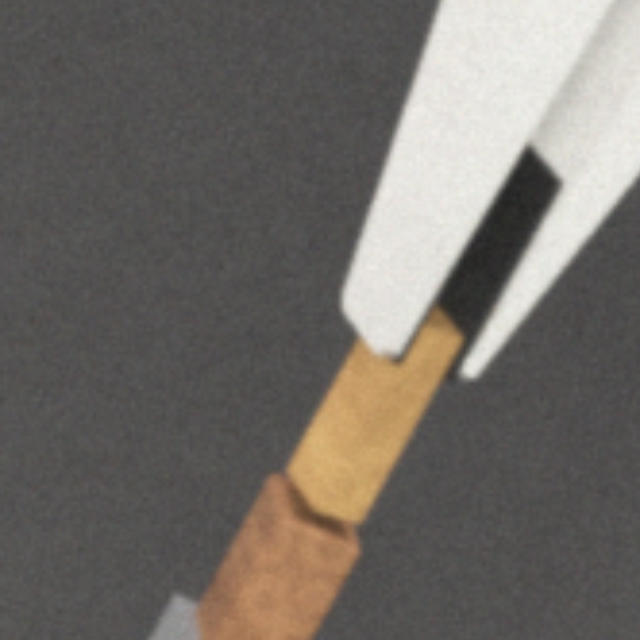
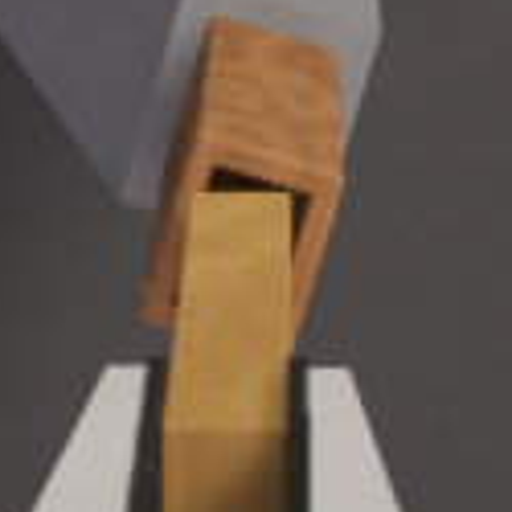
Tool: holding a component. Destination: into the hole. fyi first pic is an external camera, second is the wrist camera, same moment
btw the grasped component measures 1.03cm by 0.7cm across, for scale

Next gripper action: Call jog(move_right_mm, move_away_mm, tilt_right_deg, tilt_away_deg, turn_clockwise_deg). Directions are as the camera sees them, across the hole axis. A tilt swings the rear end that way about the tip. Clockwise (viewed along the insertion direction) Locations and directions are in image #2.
jog(-0.1, 0.0, 0, 0, 17)

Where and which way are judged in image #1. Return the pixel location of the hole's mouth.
(316, 510)

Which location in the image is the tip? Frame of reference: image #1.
(323, 496)

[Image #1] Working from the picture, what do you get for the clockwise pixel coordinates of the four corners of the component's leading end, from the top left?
(286, 470), (330, 483), (360, 523), (315, 511)

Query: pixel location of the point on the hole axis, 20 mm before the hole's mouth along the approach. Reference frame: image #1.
(388, 380)

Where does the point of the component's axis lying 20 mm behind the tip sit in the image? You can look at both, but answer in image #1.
(395, 366)

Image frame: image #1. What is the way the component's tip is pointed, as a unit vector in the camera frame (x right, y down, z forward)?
[-0.47, 0.85, 0.23]

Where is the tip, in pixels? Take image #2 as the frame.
(242, 265)

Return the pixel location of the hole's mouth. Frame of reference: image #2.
(241, 250)

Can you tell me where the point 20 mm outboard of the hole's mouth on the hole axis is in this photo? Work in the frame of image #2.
(229, 412)

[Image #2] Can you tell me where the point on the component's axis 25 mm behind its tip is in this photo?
(227, 483)

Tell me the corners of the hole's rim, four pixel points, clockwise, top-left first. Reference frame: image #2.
(213, 163), (312, 194), (268, 336), (169, 305)

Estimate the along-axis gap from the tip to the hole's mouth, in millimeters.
2.1 mm

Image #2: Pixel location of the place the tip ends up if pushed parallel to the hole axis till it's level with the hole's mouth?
(243, 250)

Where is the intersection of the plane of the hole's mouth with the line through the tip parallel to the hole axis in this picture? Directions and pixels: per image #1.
(315, 510)
